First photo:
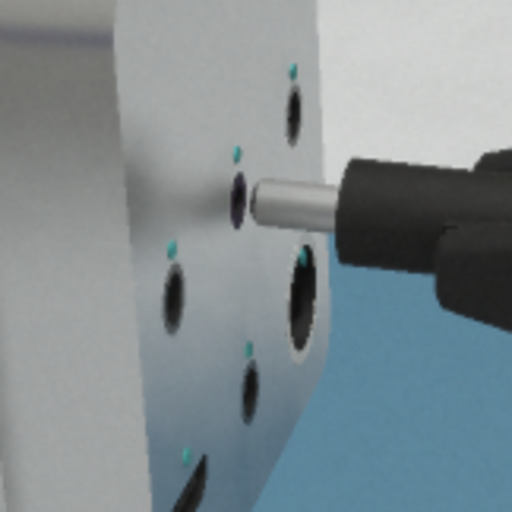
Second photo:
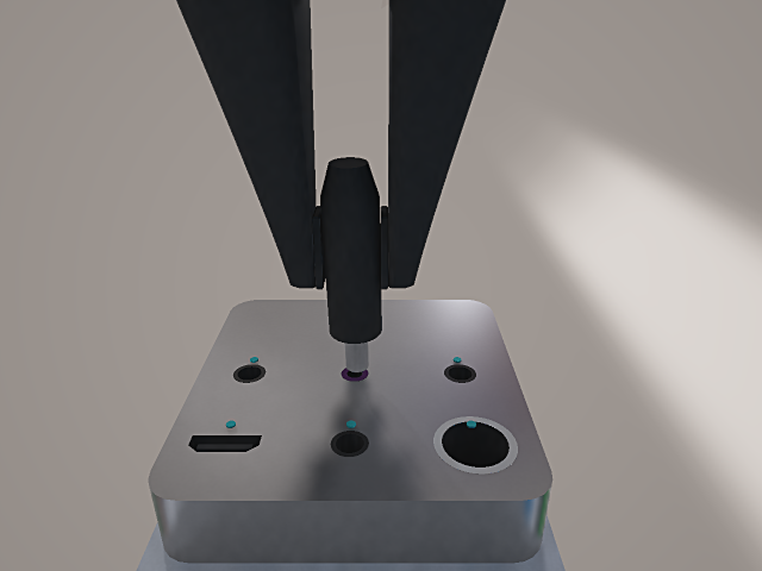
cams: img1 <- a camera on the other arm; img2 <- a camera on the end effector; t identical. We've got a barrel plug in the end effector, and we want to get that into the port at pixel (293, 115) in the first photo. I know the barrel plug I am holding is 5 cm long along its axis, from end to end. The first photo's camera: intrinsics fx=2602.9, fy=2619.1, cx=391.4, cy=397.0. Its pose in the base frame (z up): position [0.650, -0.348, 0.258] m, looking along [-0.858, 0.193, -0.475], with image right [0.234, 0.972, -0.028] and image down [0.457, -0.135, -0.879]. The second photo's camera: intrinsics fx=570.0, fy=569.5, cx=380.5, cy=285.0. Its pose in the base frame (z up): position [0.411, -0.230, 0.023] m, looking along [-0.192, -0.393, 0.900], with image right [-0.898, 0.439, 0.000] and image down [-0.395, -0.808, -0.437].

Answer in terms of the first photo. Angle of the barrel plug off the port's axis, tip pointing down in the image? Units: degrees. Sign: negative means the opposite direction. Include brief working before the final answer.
Tip at [254, 201]
20 mm back along its center line: [426, 219]
If it were straight, that would be at [426, 212]
The difference has a component of 7.4 px down in the image
At about 8.99 px/mm, that's 7.4 / 8.99 = 0.8 mm
Its tail end leans asin(0.8 / 20) = 2° that way, so its tip points up in the image
Answer: -2

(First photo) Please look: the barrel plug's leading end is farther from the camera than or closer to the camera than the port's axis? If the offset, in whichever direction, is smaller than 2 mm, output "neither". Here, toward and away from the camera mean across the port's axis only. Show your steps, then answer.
The first photo: tip at [254, 201], port at [293, 115]
The second photo: tip at [357, 368], port at [460, 373]
Let g be the gap along the axis, d the offset away from the first photo's camera, and s the offset downward in the first photo
s ≈ 10.2 mm
In the first photo it looks -3.9 mm out along the axis: 0.97 g + 0.25 d = -3.9
In the second photo it looks -24.3 mm across the axis (right is positive): 0.97 d - 0.25 s = -24.3
Solving: g = 1.8 mm, d = -22.4 mm
Answer: closer
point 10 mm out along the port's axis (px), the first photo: [373, 120]
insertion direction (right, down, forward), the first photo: [-0.98, -0.08, 0.20]
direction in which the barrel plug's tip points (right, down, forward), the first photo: [-0.97, -0.12, 0.20]
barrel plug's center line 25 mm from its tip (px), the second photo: [353, 275]
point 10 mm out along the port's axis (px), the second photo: [462, 337]
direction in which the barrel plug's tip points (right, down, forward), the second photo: [0.02, 0.88, 0.47]
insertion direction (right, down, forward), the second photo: [0.00, 0.90, 0.44]
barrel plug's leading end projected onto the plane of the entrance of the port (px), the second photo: [357, 374]
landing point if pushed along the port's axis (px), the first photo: [240, 200]

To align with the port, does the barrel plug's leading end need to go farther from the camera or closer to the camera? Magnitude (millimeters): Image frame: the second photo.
1.7 mm farther
